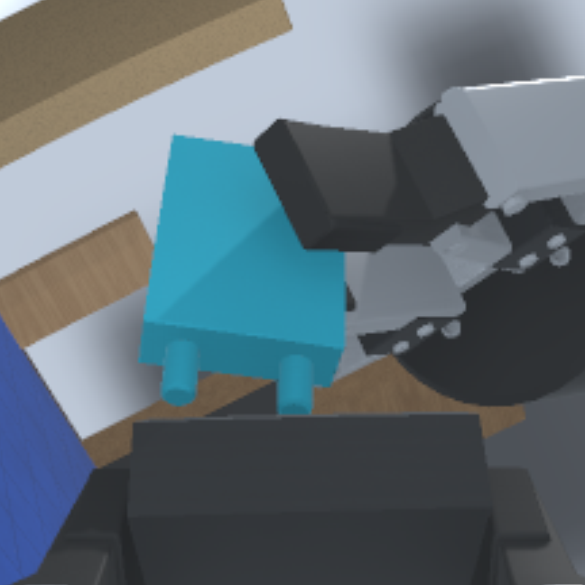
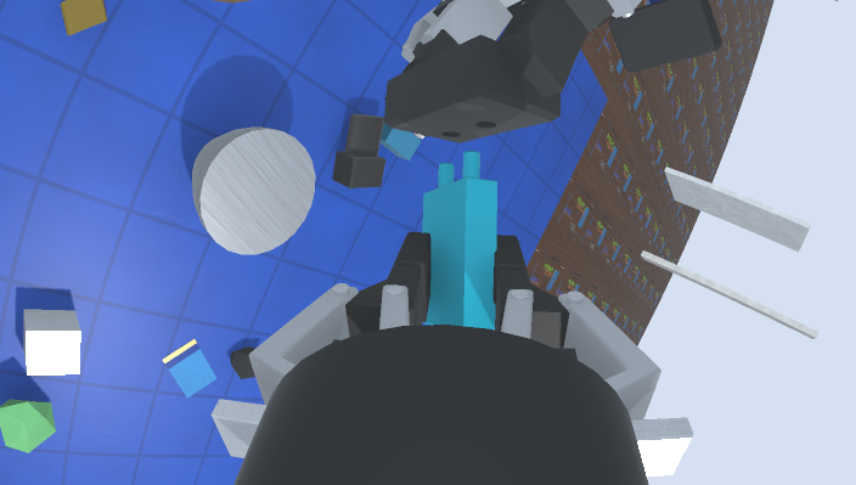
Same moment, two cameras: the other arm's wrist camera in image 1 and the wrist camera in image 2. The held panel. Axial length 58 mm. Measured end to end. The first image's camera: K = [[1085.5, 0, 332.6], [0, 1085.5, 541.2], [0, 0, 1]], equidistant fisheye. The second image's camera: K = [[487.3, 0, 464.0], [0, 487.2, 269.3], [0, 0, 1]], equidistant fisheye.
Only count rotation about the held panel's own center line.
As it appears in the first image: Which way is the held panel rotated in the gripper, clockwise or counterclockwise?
counterclockwise
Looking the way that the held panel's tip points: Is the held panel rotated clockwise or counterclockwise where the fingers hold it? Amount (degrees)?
clockwise, 29°
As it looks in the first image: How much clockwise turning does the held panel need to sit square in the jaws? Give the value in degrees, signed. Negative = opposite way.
29
